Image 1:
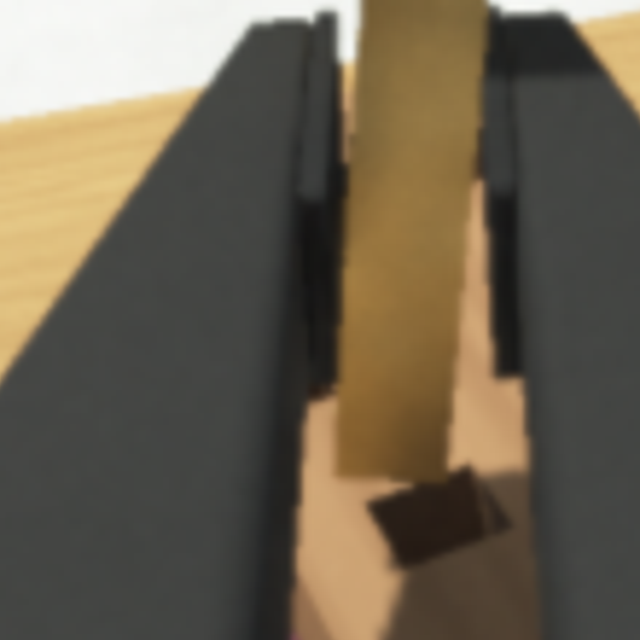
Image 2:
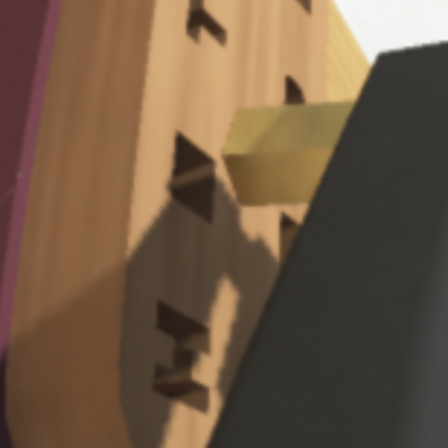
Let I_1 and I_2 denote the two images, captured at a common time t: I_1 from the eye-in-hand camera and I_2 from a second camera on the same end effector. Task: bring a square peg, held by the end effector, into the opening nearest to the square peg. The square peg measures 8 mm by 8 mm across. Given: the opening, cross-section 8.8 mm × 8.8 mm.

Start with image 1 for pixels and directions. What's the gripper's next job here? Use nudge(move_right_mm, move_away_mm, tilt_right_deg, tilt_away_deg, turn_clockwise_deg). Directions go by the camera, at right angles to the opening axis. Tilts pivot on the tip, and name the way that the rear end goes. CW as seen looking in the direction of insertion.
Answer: nudge(2.2, 0.7, -14, 1, -20)
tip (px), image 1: [390, 449]
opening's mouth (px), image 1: [437, 515]
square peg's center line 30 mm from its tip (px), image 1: [415, 82]
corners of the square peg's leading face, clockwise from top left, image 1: [335, 413], [445, 419], [446, 487], [332, 481]
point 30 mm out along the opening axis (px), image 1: [359, 177]
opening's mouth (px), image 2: [194, 177]
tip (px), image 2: [236, 157]
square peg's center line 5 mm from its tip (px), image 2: [277, 155]
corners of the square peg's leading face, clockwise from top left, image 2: [234, 108], [252, 159], [239, 207], [219, 155]
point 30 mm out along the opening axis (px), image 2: [422, 120]
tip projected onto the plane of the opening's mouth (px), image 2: [183, 171]
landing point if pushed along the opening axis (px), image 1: [409, 528]
